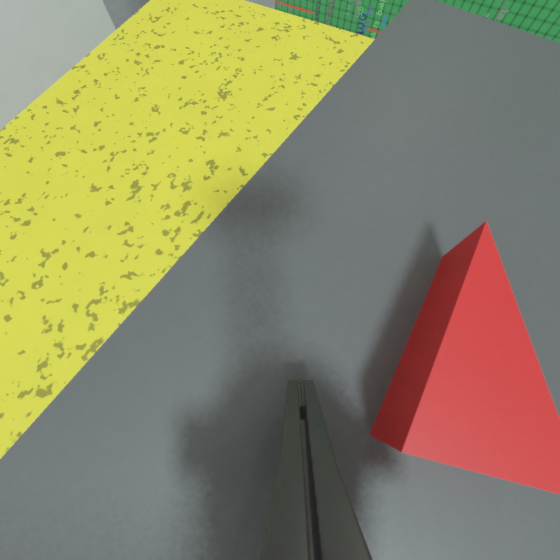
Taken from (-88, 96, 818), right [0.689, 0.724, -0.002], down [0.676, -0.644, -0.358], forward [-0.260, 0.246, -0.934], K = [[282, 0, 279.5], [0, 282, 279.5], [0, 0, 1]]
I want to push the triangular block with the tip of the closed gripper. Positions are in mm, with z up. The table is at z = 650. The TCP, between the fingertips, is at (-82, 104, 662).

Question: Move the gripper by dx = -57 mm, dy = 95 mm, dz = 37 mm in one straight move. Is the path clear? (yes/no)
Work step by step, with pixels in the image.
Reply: Path of the gripper's tip: (299, 385) to (354, 171)
Height above the table: 12 mm to 49 mm
Nothing is in the way.
Answer: yes

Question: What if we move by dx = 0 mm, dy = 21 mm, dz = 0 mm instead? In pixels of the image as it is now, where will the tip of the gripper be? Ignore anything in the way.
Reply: (327, 356)

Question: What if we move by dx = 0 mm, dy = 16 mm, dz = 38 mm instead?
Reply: (333, 355)

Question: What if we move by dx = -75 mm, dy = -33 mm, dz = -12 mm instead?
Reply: (171, 329)

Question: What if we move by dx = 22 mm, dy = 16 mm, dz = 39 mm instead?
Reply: (377, 398)
